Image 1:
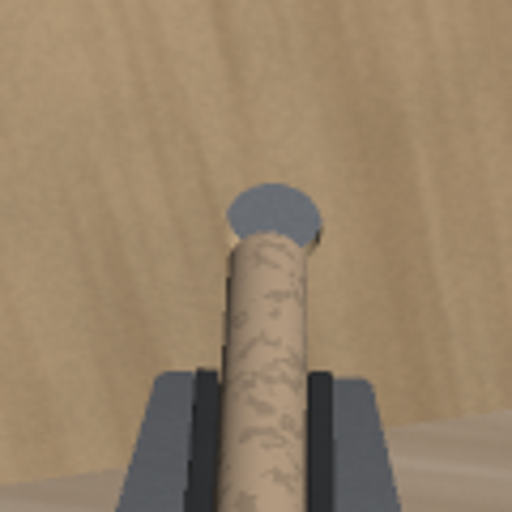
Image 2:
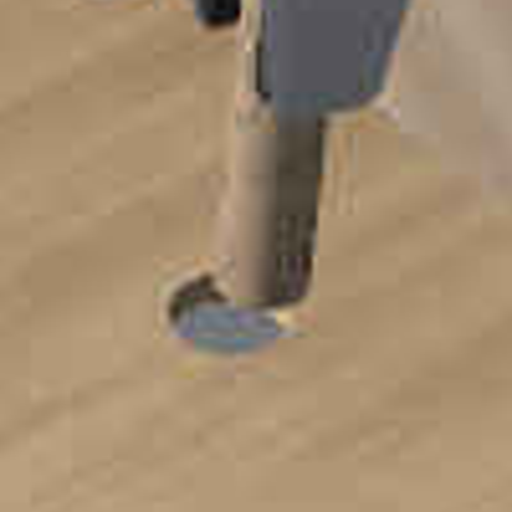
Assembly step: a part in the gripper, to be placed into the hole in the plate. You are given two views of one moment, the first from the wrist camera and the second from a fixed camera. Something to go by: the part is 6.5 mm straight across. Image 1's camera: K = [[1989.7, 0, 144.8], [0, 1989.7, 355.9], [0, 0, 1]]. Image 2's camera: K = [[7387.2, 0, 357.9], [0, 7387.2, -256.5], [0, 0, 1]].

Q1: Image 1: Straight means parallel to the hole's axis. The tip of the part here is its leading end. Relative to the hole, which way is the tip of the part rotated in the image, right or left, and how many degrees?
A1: Left, 2 degrees

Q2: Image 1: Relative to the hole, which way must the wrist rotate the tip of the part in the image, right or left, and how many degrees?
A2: Right, 2 degrees

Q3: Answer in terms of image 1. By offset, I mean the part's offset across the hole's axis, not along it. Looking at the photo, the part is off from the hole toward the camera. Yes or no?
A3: No

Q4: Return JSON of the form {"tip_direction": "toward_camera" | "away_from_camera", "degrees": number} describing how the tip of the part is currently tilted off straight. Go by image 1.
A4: {"tip_direction": "toward_camera", "degrees": 4}

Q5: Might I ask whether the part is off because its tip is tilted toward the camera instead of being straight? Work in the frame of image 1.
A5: Yes
